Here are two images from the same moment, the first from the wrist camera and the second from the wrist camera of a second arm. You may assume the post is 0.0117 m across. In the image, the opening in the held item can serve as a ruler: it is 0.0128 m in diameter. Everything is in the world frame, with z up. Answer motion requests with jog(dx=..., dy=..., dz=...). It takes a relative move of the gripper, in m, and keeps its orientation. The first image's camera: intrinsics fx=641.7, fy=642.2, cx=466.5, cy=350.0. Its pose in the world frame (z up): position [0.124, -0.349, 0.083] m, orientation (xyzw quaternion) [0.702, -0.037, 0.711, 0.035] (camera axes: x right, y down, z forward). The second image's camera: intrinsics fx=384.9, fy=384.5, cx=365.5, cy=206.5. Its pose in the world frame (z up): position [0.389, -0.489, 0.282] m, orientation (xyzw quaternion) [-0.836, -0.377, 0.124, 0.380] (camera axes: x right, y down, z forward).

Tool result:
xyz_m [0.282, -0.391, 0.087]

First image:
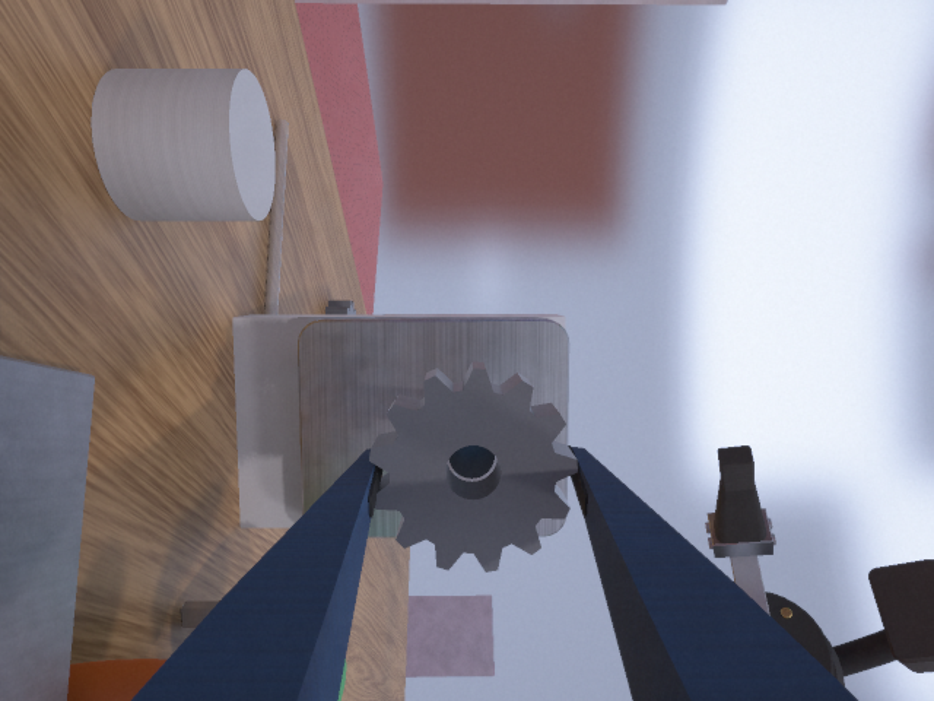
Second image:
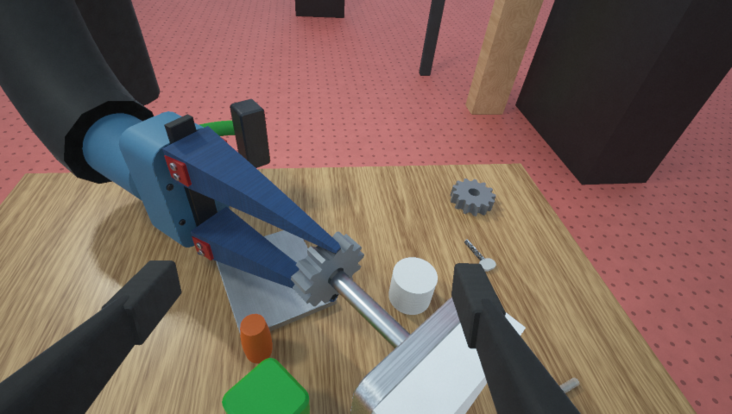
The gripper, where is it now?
[0.282, -0.391, 0.087]
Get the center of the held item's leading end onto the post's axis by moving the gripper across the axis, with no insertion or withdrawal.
jog(dx=0.000, dy=0.000, dz=0.000)
